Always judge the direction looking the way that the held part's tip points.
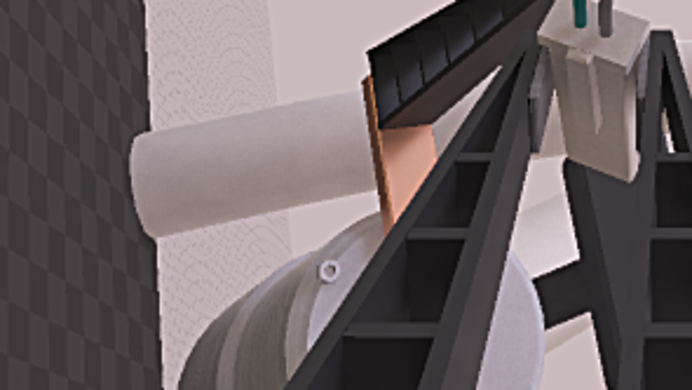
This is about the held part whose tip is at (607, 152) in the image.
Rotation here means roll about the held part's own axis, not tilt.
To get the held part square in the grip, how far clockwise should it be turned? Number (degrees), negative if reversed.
-22
